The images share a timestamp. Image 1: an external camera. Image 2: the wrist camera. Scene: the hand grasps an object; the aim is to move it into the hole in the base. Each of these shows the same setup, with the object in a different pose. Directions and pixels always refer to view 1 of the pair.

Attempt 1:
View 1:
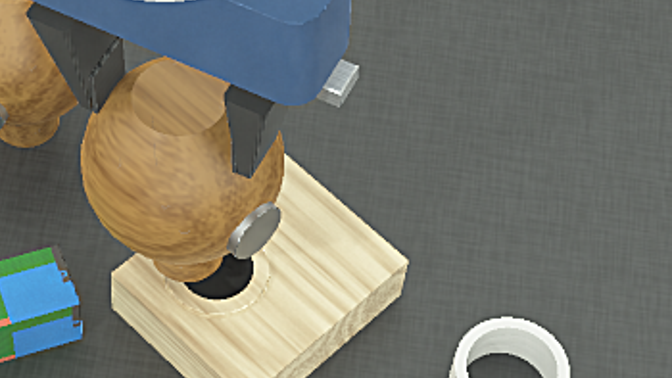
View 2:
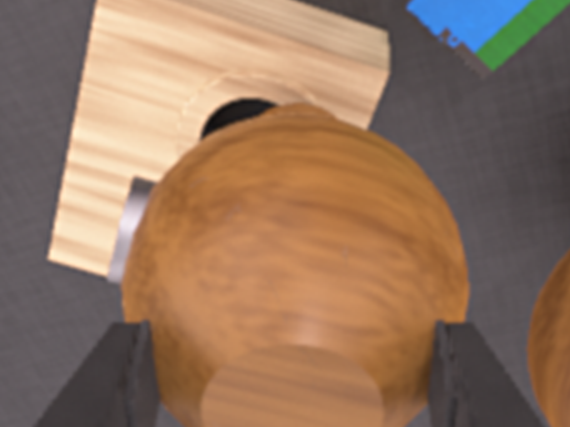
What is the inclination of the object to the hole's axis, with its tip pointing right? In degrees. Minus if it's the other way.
3
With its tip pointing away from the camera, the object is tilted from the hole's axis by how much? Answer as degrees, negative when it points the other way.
-1
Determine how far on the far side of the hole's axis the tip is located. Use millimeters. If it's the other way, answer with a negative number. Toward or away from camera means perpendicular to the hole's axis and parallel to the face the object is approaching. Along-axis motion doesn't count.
3.6
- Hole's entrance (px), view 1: (216, 267)
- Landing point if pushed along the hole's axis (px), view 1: (187, 255)
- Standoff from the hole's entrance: 1.6 mm

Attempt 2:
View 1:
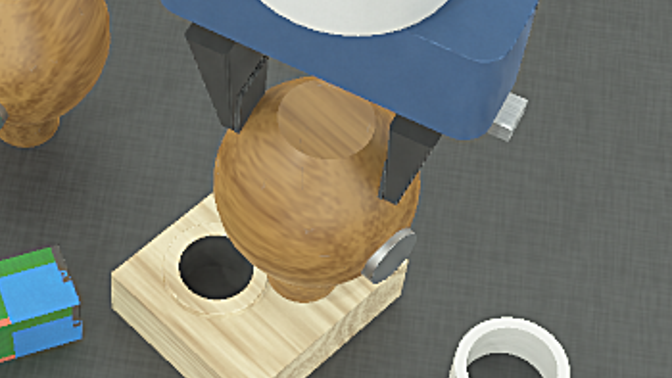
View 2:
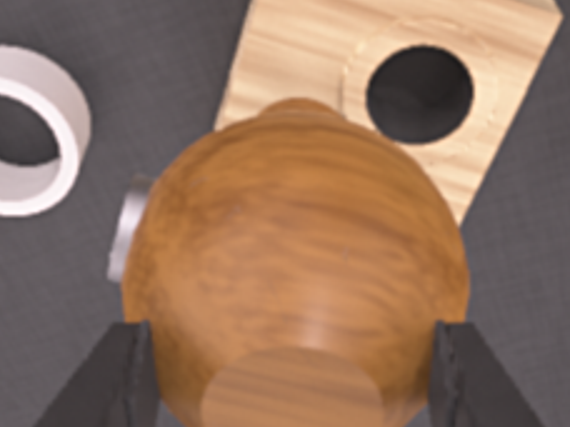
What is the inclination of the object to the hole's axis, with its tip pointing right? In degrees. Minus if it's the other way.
0
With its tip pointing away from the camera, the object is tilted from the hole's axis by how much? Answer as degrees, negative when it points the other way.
-1
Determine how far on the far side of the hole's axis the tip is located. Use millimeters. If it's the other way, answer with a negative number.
-2.7
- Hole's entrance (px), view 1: (216, 267)
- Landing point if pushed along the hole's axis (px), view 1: (300, 283)
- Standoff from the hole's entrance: 6.6 mm
